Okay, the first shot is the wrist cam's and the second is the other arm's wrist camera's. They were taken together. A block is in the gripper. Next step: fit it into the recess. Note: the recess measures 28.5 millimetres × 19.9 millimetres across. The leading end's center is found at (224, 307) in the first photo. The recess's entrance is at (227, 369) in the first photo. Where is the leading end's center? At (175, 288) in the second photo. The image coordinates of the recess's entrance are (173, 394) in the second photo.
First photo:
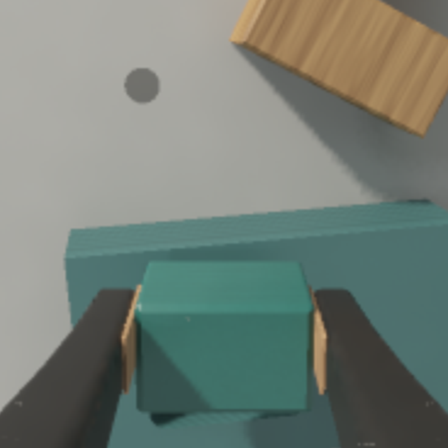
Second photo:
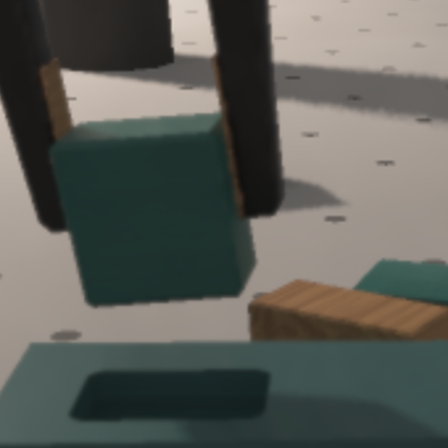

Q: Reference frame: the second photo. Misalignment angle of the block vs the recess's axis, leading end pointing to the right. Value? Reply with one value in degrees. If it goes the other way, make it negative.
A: 6
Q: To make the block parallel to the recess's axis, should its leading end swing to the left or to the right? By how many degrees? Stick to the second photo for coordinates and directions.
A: Left, 6°
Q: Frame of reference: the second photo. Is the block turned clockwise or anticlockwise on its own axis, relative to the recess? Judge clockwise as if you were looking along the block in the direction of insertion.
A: Clockwise
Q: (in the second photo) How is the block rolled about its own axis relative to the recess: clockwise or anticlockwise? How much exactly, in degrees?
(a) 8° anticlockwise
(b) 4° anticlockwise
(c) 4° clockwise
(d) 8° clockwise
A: c
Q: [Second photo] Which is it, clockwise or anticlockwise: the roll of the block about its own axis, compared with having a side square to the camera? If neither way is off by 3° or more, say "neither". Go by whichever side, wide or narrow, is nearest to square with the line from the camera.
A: Clockwise
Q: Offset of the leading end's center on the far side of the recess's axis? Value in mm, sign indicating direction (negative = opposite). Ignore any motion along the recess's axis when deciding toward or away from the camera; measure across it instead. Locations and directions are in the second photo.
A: 14.8
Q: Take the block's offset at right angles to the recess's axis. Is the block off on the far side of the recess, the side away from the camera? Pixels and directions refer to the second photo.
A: Yes
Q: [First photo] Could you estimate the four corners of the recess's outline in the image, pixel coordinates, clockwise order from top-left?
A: (140, 323), (304, 307), (309, 413), (150, 430)
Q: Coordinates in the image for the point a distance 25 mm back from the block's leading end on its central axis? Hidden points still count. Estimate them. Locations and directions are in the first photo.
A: (224, 360)
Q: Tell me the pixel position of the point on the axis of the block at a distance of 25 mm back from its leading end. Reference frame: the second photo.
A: (142, 129)
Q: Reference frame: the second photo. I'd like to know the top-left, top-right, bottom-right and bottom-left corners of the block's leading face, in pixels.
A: (115, 279), (252, 269), (238, 297), (93, 307)
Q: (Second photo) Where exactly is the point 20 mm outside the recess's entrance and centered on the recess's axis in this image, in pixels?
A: (161, 268)
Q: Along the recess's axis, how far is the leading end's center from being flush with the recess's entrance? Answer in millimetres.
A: 12.0 mm
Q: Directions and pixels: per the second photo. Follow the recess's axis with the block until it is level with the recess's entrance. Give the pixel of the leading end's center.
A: (181, 358)
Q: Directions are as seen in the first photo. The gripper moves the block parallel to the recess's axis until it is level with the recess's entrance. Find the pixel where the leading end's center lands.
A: (217, 288)
